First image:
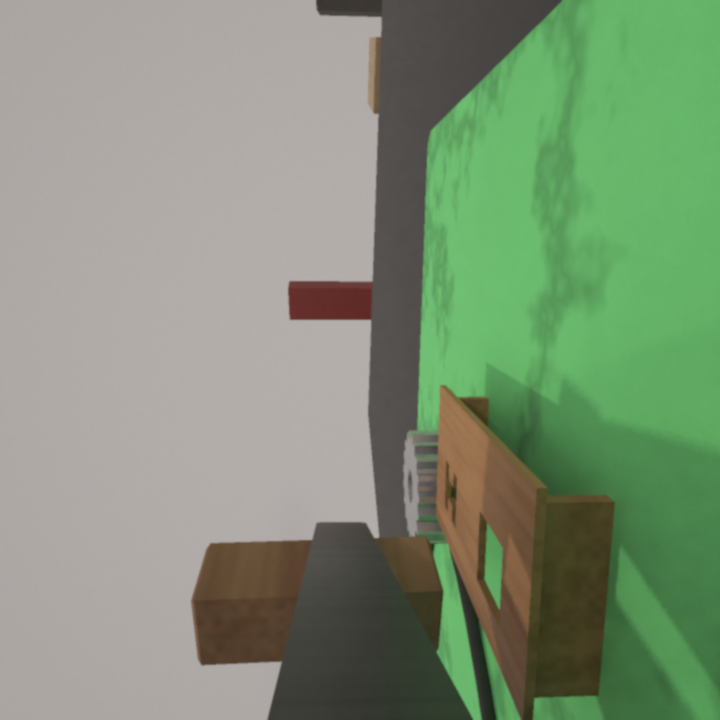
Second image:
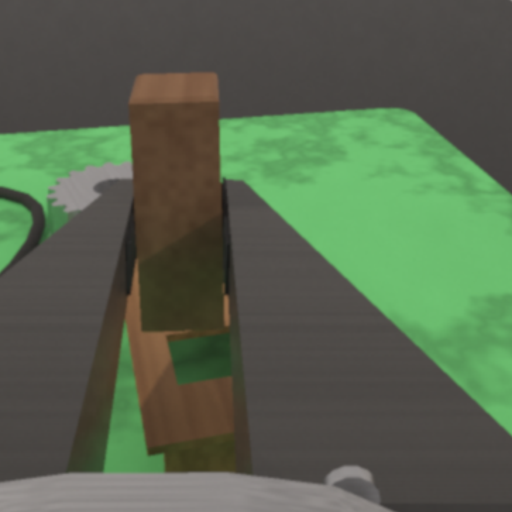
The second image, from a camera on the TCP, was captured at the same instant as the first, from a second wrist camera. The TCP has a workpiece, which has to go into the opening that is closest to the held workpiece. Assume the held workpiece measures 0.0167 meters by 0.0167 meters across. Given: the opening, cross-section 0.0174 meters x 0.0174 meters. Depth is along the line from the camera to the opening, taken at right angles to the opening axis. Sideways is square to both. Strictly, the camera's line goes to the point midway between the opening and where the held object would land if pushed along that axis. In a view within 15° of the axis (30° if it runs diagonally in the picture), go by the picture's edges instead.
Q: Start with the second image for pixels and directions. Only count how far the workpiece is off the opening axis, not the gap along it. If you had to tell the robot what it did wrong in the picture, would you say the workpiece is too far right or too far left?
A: I'd say it's too far left.
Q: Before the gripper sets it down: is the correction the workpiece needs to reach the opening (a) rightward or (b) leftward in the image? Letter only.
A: a
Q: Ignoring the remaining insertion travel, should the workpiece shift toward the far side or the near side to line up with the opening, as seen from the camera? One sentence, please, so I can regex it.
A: It should shift toward the far side.
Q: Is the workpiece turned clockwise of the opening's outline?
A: Yes.
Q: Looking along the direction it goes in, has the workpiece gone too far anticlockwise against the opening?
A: No
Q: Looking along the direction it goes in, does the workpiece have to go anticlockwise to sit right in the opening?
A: Yes
